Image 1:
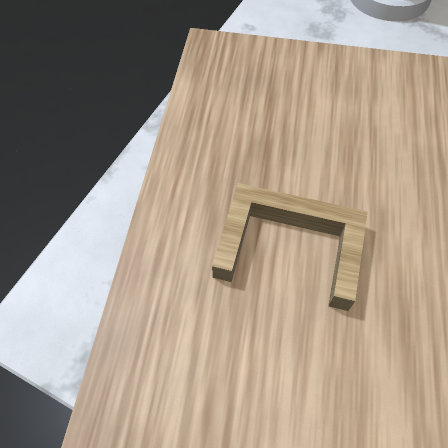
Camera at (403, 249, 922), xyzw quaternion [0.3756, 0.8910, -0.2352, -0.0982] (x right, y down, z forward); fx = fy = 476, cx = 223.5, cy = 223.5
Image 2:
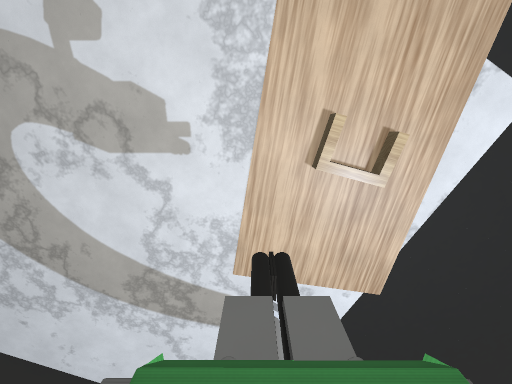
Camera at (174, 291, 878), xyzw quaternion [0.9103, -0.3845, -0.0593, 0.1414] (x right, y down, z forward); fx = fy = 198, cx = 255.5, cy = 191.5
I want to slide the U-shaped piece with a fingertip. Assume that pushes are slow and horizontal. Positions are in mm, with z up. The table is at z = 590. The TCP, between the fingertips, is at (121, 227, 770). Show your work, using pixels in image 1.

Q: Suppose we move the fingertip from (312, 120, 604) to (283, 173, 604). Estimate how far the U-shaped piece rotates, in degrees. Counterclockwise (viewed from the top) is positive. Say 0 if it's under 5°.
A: Center of mass: (293, 233)
Path: (186, 253) to (265, 273)
Looking along the push, its line passes 39 mm right of the center of mass.
Pushing on the right turns it counterclockwise.
Answer: 27
